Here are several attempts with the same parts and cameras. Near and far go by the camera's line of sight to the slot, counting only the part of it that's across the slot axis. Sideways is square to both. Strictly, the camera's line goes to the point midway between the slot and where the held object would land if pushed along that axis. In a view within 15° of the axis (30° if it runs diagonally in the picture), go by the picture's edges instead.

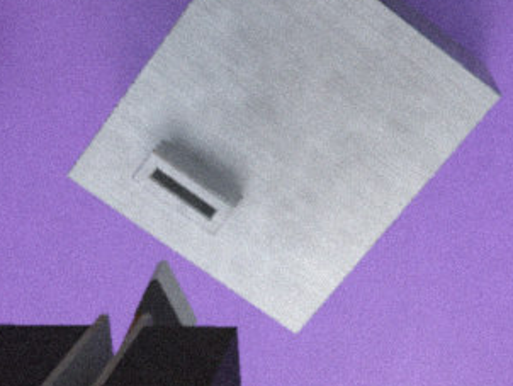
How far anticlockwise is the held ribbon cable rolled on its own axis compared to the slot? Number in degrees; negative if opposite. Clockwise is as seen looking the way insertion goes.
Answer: -34

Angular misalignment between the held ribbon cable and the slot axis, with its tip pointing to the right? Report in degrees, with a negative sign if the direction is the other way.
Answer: -9

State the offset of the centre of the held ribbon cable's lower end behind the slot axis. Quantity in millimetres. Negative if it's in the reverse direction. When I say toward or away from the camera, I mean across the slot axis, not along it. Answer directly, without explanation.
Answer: 5

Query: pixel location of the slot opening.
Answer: (182,194)

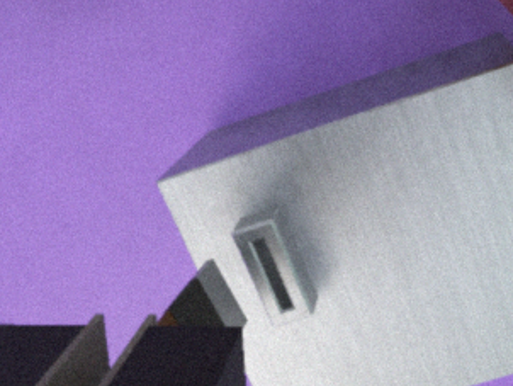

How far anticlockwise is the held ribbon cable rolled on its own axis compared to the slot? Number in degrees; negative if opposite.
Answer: 5

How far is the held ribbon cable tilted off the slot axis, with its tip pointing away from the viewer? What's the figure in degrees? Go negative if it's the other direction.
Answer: -6

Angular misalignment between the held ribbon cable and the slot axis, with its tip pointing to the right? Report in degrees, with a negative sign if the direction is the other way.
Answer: 6

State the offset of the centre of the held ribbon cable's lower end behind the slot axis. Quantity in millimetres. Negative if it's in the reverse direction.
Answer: 5

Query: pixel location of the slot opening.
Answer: (272,276)

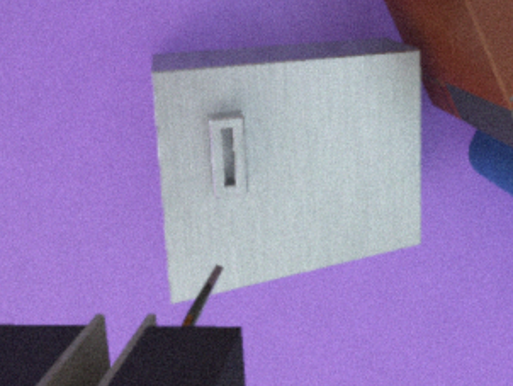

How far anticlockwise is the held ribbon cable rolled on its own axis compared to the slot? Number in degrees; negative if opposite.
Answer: -26

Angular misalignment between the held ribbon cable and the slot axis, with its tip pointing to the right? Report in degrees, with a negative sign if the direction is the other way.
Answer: 25

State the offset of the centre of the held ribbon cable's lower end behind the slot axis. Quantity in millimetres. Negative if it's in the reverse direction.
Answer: 8

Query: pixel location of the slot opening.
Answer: (229,157)

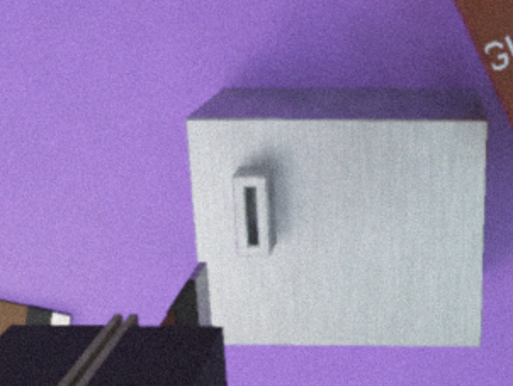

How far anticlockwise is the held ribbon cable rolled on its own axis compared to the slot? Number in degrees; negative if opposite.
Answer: 0

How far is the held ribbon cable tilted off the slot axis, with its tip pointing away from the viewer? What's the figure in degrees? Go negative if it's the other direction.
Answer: 0

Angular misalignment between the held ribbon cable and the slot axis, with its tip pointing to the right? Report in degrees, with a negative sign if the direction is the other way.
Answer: 0

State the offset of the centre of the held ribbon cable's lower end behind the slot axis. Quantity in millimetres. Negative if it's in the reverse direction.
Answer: 0

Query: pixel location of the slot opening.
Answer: (251,217)

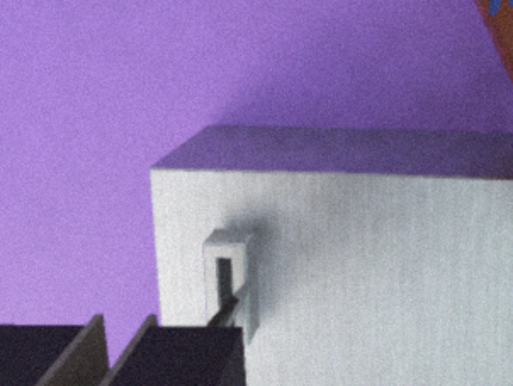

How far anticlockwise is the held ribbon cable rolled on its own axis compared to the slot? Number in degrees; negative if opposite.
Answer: -29

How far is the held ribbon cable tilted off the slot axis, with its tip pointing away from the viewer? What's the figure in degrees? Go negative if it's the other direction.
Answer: 0

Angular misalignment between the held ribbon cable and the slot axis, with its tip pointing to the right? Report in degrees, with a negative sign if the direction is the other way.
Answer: 8

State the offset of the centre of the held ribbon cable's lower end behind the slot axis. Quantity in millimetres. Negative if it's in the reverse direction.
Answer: 1

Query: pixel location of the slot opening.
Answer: (225,295)

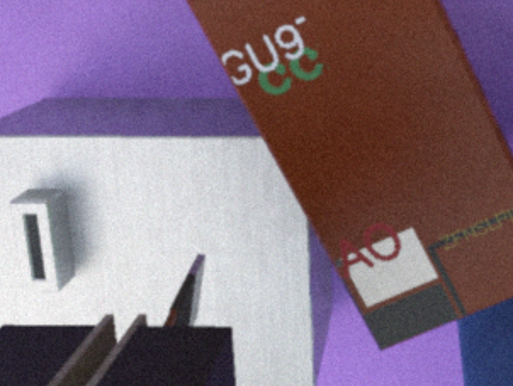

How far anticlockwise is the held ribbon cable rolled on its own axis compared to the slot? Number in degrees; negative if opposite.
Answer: -12

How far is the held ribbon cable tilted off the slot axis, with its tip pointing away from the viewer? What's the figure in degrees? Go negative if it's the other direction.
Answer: -2

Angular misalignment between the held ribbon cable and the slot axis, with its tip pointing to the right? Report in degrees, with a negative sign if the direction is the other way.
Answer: -5

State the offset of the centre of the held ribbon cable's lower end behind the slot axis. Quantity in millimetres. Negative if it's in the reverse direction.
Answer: -20

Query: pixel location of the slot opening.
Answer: (34,247)

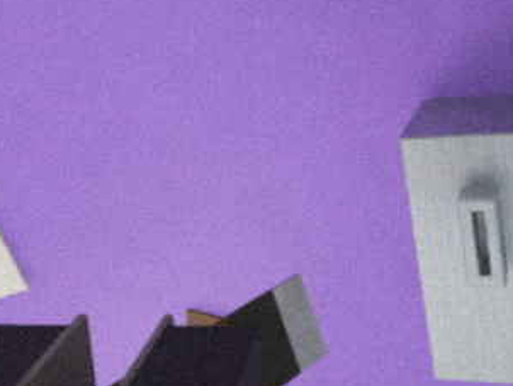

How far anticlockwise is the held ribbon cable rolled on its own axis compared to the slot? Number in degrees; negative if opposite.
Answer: 19

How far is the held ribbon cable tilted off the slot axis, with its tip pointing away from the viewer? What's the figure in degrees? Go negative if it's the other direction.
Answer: -15

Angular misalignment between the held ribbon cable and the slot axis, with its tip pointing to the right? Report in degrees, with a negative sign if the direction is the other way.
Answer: 29

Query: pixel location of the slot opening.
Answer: (481,244)

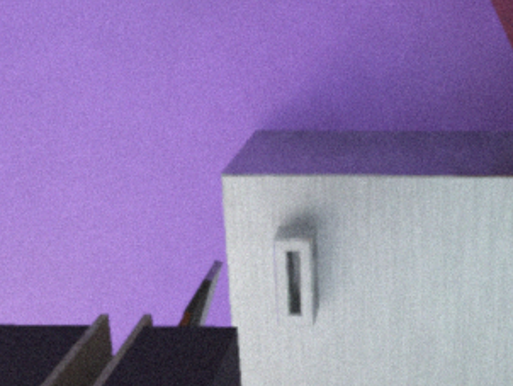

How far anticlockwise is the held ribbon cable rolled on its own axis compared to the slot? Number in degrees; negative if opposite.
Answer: -19

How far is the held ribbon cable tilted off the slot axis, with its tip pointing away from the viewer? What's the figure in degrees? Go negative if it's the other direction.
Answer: -2

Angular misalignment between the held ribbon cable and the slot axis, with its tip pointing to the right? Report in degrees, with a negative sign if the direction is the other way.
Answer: 0

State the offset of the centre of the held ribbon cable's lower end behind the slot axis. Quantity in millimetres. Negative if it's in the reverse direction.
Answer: -2

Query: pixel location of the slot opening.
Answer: (293,283)
